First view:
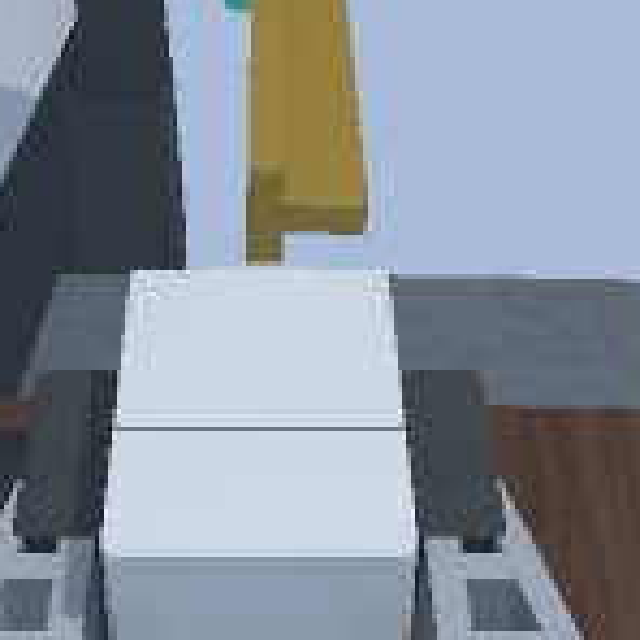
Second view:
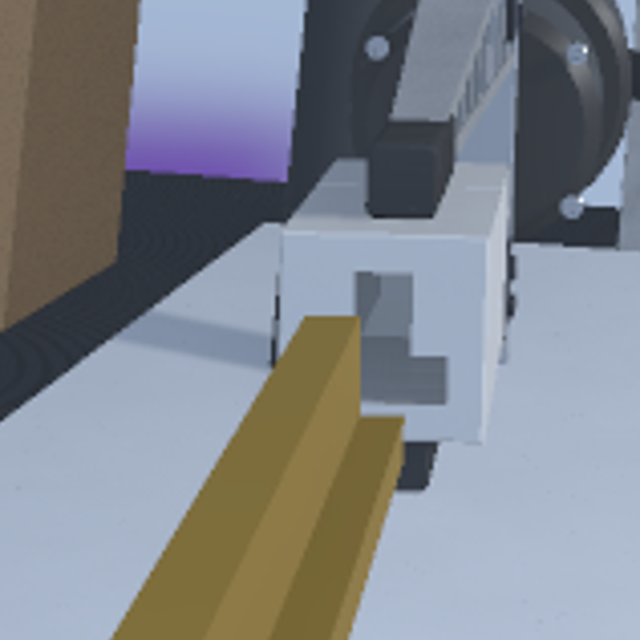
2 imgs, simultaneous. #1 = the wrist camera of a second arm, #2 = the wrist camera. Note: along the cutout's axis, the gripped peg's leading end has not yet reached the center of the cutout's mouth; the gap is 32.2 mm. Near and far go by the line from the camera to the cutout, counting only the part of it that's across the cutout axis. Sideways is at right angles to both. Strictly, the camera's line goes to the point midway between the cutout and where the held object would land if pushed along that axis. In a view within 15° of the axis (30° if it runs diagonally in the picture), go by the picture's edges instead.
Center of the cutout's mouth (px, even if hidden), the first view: (259, 367)
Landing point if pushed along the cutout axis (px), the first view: (314, 373)
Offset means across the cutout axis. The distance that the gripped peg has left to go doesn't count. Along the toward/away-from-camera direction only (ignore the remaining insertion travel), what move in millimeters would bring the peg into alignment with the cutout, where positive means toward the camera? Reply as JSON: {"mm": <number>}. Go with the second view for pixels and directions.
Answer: {"mm": -5.4}
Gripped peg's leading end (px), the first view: (307, 218)
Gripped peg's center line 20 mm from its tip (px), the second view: (296, 463)
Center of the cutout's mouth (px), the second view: (382, 338)
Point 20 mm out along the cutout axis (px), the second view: (357, 397)
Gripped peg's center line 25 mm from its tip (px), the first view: (303, 124)
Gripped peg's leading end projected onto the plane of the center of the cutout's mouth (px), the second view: (377, 291)
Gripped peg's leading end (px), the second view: (333, 384)
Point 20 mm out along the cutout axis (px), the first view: (259, 266)
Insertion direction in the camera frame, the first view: [0.00, 0.65, -0.76]
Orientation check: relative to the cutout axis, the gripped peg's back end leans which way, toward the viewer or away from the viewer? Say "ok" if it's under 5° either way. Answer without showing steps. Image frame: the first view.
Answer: ok
